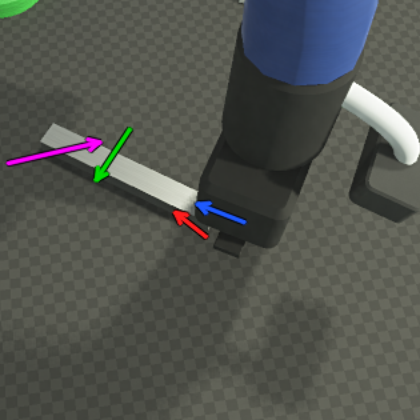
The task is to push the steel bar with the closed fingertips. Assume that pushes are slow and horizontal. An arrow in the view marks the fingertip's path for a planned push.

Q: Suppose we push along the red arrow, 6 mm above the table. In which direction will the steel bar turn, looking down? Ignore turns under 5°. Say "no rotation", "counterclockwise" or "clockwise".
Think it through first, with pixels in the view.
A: The push goes from (206, 236) to (175, 212).
In the view, it goes mostly left.
The center of mass is at (128, 175).
The push's line passes through the center of mass.
Pushing left, through the center of mass, slides it with almost no turn.
Answer: no rotation
